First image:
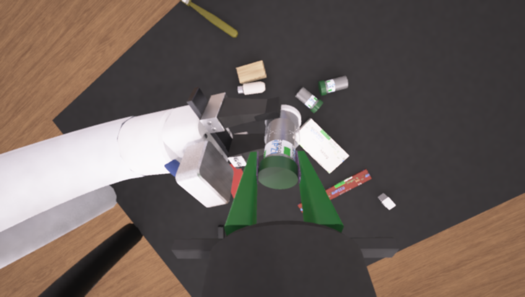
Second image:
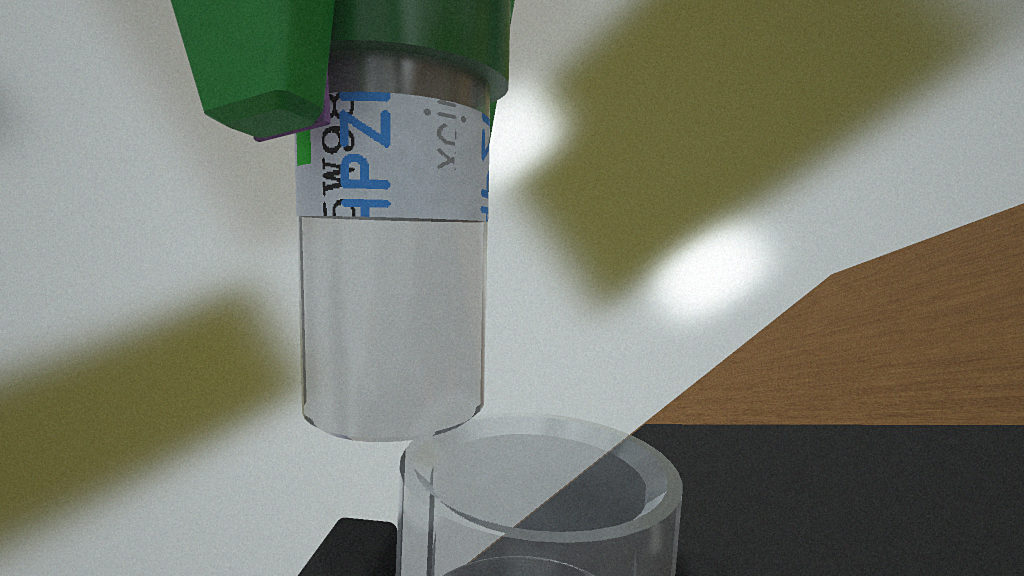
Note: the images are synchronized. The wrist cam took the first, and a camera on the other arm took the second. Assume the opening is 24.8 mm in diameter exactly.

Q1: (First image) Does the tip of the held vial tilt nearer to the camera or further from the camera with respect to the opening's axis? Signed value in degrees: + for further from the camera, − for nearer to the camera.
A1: 1
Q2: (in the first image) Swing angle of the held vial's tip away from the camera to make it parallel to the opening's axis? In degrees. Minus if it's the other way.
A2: -1
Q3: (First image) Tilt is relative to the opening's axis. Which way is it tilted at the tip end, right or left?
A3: right
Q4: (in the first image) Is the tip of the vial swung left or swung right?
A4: It's swung right.
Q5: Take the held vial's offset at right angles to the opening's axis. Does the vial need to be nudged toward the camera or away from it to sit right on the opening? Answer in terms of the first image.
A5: Away from it
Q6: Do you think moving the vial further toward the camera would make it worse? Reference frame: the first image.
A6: Yes
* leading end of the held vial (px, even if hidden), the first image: (281, 127)
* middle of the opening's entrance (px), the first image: (282, 140)
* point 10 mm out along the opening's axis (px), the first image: (281, 149)
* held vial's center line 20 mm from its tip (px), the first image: (280, 146)
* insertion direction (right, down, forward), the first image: [0.08, -0.77, 0.63]
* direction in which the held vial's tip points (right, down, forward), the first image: [0.12, -0.75, 0.65]
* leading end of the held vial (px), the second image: (397, 408)
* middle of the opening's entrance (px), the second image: (539, 459)
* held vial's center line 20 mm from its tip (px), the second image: (396, 252)
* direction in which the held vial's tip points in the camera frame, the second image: [-0.02, 0.99, 0.11]
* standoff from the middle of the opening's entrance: 3.0 mm
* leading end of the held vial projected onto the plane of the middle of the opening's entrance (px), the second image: (396, 431)
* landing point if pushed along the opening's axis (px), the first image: (281, 125)
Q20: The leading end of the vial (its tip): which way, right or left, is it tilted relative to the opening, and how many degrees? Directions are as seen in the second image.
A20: Right, 2°
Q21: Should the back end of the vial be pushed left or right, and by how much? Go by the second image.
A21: Right, 2°
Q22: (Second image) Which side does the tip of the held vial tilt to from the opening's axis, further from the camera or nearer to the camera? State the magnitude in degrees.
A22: further, 1 degree
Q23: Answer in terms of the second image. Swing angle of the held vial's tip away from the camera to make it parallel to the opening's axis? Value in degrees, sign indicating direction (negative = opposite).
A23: -1
